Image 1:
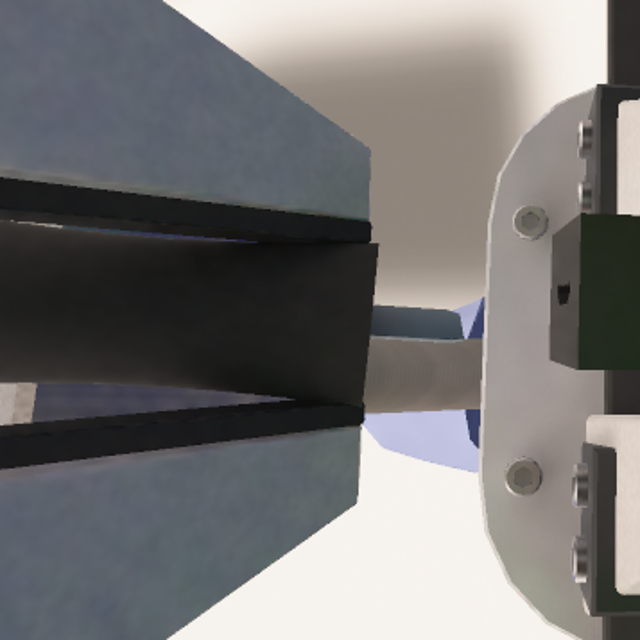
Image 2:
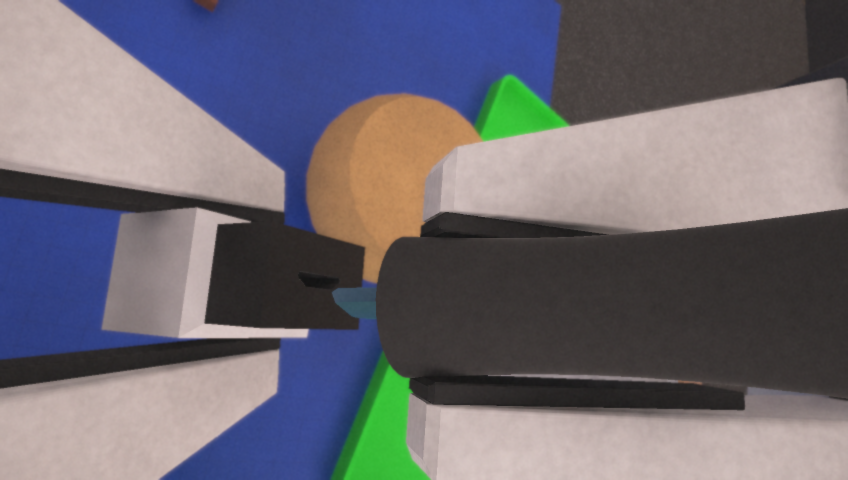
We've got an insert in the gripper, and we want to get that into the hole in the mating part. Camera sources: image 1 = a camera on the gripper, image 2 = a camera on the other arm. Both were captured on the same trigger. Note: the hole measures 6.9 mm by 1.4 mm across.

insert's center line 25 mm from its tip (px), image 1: (93, 306)

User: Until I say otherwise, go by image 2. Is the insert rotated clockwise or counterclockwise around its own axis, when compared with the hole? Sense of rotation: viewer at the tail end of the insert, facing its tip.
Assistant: clockwise

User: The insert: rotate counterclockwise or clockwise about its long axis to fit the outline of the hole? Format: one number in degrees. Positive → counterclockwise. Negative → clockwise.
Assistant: +21

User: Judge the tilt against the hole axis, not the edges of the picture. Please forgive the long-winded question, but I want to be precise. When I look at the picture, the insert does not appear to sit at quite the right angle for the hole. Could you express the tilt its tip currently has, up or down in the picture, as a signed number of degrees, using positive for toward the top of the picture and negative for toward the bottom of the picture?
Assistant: -3°
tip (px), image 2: (344, 306)

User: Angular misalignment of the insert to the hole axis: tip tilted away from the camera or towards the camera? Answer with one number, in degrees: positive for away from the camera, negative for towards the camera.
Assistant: -5

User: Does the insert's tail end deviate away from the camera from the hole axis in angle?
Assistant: yes
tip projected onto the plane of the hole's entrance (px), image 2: (286, 303)

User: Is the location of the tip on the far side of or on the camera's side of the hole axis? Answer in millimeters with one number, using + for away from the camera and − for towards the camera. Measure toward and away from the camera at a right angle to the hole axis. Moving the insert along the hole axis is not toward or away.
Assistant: -4.8

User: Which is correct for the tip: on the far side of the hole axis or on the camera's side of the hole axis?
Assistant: camera's side
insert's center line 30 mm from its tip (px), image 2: (718, 303)
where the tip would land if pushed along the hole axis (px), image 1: (554, 330)
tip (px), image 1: (461, 329)
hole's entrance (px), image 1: (563, 294)
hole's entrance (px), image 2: (320, 281)

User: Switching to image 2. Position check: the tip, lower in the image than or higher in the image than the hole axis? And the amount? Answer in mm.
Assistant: lower, 2.4 mm
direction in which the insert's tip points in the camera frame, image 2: [-0.92, 0.06, 0.38]
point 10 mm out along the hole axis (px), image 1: (423, 291)

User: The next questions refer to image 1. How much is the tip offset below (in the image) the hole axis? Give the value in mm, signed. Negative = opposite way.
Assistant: +2.7

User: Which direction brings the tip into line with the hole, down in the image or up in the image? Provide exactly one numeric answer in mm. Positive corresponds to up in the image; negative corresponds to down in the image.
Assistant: +2.7
